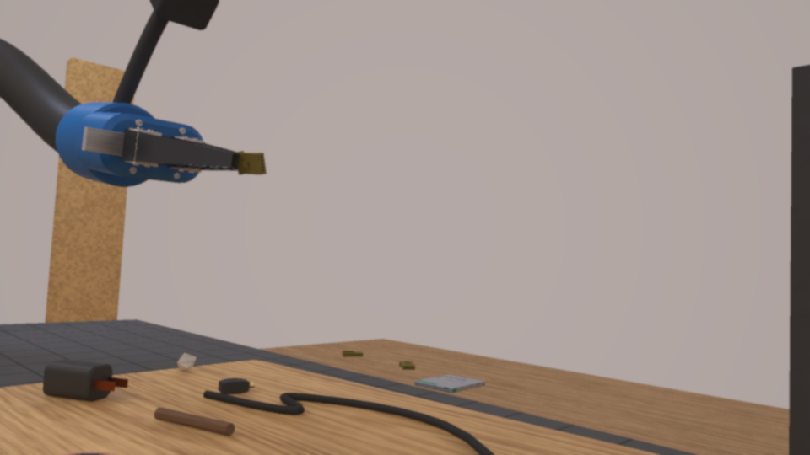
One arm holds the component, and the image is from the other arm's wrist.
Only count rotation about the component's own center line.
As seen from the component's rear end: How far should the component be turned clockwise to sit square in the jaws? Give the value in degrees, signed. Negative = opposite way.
-17
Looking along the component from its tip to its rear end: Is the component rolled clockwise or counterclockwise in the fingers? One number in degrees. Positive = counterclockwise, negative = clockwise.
17
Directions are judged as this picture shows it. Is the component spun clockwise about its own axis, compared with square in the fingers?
no
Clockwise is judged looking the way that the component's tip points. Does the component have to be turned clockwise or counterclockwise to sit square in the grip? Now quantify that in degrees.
counterclockwise, 17°
